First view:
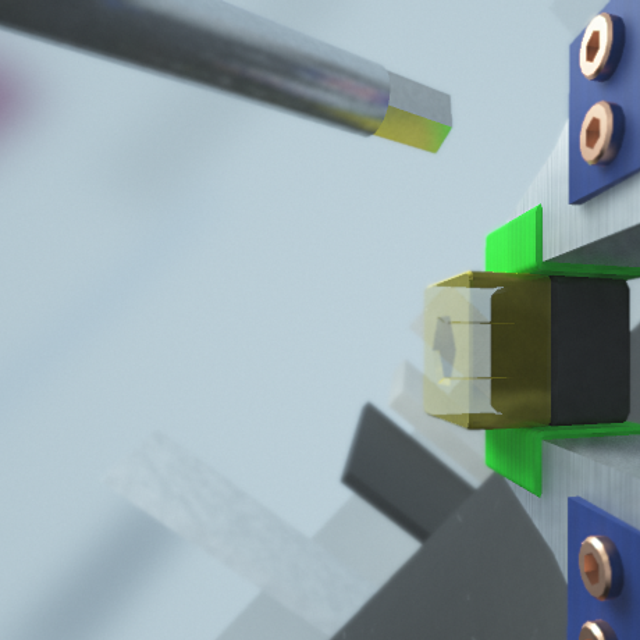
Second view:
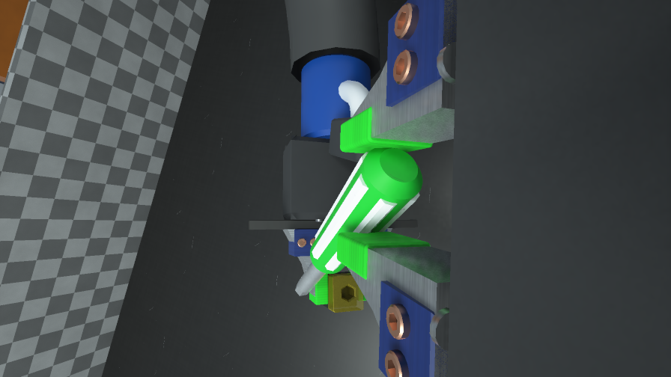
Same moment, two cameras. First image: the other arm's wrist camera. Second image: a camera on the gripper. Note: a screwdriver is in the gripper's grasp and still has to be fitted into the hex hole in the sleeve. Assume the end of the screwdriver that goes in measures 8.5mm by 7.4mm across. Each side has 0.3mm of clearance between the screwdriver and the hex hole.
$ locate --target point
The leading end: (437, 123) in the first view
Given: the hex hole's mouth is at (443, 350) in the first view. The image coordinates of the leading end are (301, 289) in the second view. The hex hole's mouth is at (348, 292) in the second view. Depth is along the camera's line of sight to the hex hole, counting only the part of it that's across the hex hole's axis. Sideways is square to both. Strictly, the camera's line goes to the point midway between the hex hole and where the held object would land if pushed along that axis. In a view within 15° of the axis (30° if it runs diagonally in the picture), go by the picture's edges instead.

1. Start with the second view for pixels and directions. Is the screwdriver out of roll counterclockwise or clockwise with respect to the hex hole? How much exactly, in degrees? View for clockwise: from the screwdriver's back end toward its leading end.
clockwise, 24°
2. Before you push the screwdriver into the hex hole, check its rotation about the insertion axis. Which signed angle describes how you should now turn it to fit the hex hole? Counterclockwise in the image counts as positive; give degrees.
+24°
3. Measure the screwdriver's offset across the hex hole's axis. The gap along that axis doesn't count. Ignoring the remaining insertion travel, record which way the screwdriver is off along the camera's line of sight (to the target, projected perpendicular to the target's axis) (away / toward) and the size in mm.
Toward, 28.9 mm
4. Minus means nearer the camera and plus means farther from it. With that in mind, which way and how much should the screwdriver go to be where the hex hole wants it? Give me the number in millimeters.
+28.9 mm
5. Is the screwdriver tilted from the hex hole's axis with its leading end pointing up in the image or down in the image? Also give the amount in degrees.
down, 18°
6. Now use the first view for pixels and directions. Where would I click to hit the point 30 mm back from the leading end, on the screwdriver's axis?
(189, 38)
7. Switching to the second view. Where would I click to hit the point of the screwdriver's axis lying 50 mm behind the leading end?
(323, 261)
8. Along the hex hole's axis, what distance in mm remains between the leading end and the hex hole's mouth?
2.4 mm
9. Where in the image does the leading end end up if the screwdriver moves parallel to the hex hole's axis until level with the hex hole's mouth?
(301, 288)
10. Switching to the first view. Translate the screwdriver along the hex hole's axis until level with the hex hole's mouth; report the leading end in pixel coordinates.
(454, 126)
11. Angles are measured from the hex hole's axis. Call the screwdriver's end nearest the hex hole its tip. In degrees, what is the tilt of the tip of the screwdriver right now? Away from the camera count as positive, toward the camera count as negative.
+20°
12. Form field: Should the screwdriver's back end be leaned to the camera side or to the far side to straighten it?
The back end should be leaned 20° to the far side.
